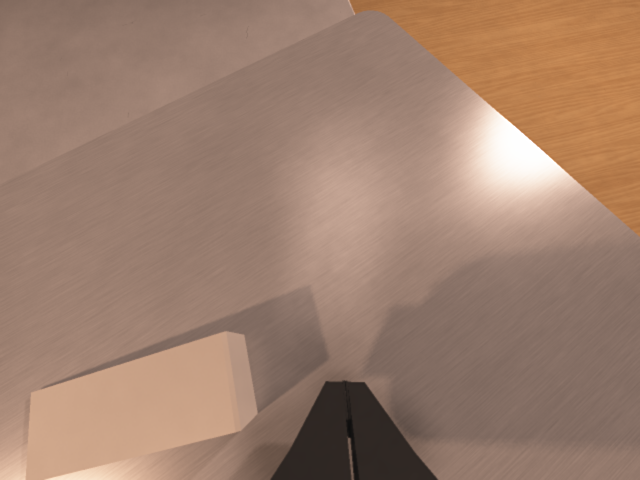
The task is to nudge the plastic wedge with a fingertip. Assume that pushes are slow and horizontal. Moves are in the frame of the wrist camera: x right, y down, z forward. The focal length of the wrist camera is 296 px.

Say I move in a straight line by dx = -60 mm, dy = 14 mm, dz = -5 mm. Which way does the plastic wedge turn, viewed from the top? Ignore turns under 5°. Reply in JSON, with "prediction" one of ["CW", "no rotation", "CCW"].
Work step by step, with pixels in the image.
The push goes from (344, 388) to (186, 432).
In the image, it goes mostly left.
The center of mass is at (164, 397). Projected to the push's height, it's at (151, 401).
The push's line passes below the center of mass.
Pushing left, below the center of mass, turns it clockwise.
Answer: {"prediction": "CW"}
